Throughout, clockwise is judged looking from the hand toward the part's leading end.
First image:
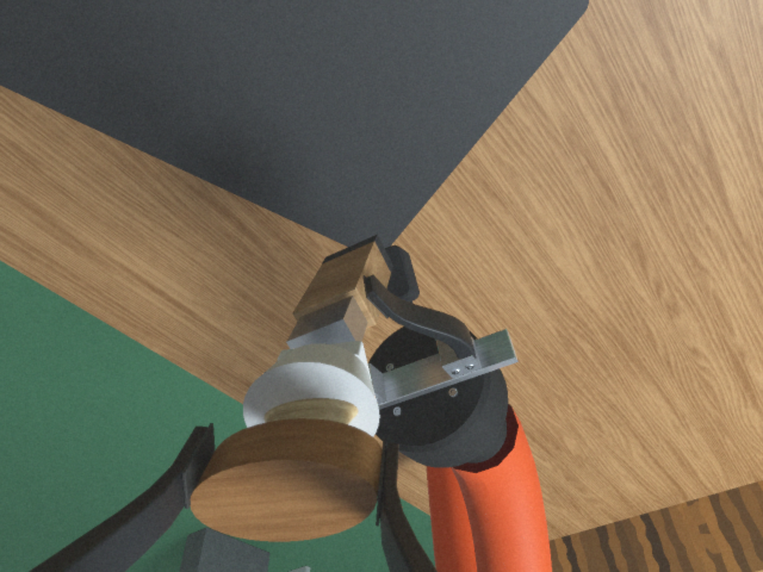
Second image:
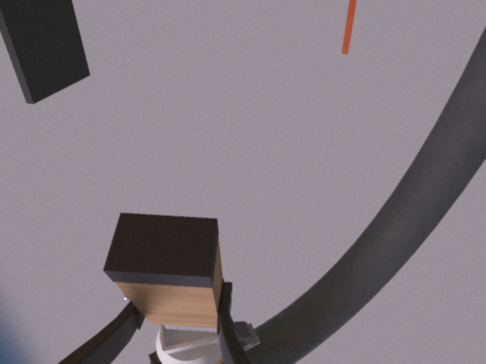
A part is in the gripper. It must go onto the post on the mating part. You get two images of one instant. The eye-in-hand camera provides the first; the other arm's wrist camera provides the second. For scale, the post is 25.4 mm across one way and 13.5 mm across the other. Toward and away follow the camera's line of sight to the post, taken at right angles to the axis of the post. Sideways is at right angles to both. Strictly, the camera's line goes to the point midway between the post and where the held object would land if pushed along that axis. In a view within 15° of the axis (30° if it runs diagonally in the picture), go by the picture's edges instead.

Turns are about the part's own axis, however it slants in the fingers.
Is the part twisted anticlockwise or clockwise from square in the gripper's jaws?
anticlockwise
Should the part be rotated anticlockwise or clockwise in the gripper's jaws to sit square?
clockwise
